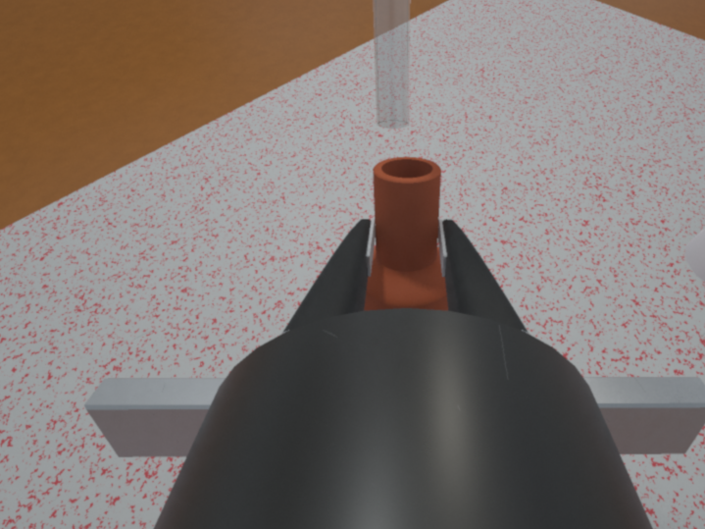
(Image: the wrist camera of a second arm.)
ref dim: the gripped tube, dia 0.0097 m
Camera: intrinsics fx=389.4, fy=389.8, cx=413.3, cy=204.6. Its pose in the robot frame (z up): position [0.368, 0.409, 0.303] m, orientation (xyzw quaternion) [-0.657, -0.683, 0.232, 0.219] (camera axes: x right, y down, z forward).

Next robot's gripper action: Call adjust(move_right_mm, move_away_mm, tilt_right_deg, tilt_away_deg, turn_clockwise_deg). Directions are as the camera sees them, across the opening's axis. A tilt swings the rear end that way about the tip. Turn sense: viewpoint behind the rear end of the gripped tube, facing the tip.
adjust(4.2, -3.7, 0, -1, 0)
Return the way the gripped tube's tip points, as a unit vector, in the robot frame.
[0.45, 0.00, -0.89]
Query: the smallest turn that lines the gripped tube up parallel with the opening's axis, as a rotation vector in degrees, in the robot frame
[0, 1, 0]
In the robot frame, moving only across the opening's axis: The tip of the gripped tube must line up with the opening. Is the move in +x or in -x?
+x
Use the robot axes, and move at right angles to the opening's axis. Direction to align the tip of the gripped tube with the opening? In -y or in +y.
+y
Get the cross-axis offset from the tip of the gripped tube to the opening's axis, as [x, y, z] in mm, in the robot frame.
[3.0, 4.4, 1.5]
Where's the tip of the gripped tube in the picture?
(393, 124)
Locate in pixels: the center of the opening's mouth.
(407, 168)
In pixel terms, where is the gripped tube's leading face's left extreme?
(376, 124)
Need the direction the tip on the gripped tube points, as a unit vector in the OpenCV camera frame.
[-0.01, 0.90, 0.44]
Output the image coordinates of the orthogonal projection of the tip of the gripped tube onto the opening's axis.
(407, 127)
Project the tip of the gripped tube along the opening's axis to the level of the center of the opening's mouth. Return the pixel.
(393, 163)
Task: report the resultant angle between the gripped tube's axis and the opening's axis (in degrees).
0.7
